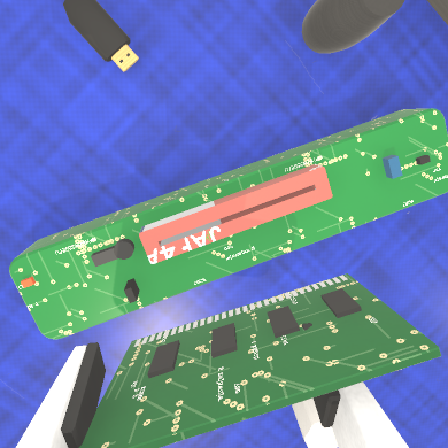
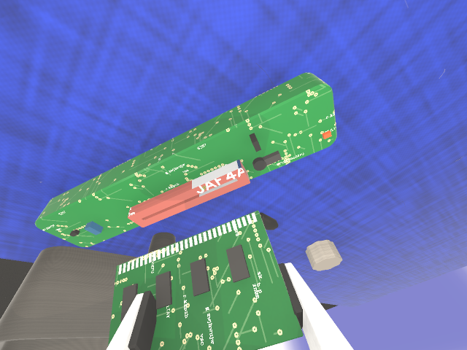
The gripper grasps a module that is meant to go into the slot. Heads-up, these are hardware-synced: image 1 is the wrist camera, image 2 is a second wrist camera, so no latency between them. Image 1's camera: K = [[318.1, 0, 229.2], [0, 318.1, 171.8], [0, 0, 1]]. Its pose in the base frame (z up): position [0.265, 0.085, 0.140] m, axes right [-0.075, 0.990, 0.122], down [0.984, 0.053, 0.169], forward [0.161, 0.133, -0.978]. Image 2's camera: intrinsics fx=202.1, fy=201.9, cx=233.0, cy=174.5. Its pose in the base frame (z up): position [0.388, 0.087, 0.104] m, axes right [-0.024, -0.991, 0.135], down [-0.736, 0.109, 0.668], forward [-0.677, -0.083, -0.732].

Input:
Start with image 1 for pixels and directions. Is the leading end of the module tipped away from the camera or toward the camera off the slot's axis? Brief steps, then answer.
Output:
If it were straight, the module would be seen about 34° from end-on
It's seen about 24° from end-on
Its back end leans 34 - 24 = 10° toward the camera, so its leading end points away from the camera
=> Away
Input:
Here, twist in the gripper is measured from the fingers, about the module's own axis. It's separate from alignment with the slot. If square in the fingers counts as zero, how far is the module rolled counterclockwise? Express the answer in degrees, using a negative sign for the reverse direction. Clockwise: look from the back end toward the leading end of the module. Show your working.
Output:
Across its leading end, its midline runs from (136, 342) to (344, 276)
Square in the fingers, that would run from (132, 315) to (348, 303)
So it's rolled about 14° counterclockwise
=> 14
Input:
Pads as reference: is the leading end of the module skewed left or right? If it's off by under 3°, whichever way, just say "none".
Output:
Right
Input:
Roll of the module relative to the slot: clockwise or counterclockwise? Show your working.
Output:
Across its leading end, its midline runs from (136, 342) to (344, 276)
Matched to the slot, that would run from (138, 347) to (342, 272)
So it's rolled about 3° clockwise
=> Clockwise
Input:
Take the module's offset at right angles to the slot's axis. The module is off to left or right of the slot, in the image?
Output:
Left
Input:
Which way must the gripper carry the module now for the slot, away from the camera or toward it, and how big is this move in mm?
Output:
Toward the camera, 13.9 mm.
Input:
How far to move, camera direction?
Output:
13.9 mm toward the camera.
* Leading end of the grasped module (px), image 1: (241, 309)
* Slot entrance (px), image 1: (238, 215)
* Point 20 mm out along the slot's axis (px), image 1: (247, 234)
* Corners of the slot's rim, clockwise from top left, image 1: (159, 241), (313, 184), (314, 189), (161, 246)
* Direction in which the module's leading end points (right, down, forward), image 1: [-0.03, 0.00, 1.00]
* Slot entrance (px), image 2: (187, 200)
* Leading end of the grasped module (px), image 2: (184, 239)
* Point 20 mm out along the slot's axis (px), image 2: (186, 231)
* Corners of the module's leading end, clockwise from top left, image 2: (118, 264), (255, 210), (256, 212), (121, 265)
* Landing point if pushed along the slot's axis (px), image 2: (187, 179)
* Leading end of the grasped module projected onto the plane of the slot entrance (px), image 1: (227, 255)
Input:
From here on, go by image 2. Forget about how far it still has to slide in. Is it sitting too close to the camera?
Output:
Yes
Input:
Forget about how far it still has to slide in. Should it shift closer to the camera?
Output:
No
